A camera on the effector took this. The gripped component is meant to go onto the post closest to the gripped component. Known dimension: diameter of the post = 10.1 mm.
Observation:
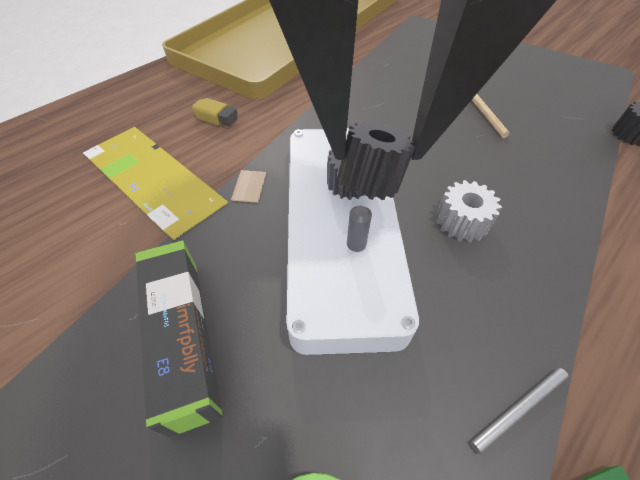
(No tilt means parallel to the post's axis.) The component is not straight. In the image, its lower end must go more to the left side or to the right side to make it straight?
right

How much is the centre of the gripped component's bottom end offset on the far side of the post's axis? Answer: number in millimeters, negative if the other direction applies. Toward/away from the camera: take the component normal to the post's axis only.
0.5

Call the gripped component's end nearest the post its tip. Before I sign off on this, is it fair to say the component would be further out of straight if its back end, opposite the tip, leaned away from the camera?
Yes

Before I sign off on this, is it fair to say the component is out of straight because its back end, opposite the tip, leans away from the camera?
Yes
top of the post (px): [361, 211]
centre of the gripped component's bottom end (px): [367, 181]
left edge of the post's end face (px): [354, 210]
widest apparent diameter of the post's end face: 14 px
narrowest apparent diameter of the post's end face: 10 px
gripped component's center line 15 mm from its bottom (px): [378, 148]
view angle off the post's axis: 41 degrees
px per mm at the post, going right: 2.3
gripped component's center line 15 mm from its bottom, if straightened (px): [371, 152]
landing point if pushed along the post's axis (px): [363, 210]
